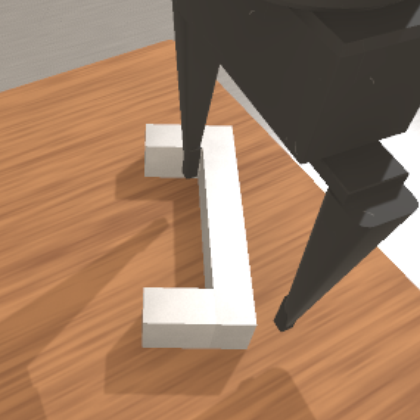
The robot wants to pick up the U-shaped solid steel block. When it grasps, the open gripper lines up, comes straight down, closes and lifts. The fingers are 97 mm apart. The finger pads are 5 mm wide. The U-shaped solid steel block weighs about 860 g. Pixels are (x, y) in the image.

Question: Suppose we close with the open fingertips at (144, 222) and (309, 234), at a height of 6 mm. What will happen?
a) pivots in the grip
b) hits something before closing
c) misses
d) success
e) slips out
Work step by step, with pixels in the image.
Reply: Way in: clear.
The fingers overlap it by 21 mm from their tips.
Width at the pads: 19 mm
Once gripped, the pads press on it head-on.
Weight: about 860 g
Center of mass: (205, 226), 10 mm horizontally from the middle of where it's gripped
The pads can hold that.
Answer: d
